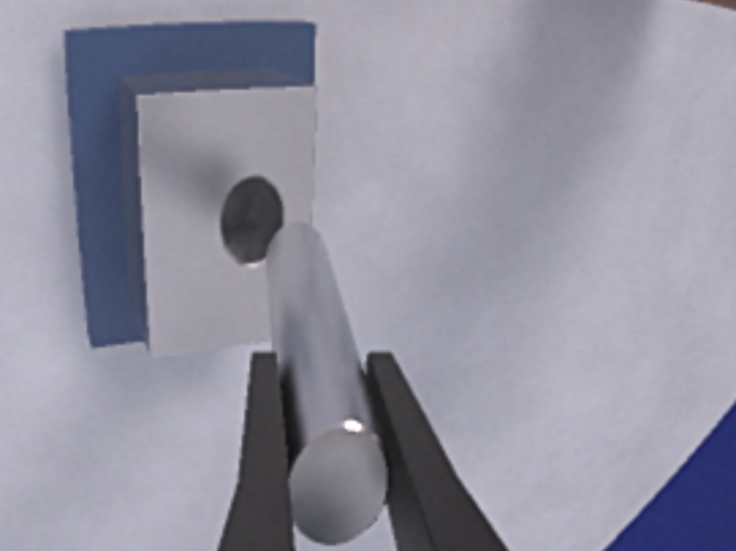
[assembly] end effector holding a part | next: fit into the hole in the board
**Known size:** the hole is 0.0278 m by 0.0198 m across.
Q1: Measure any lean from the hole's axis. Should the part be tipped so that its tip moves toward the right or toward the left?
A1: Its tip should move toward the left.

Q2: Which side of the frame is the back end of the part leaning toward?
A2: Left

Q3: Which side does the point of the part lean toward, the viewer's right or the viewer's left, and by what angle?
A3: The viewer's right, 16.9°
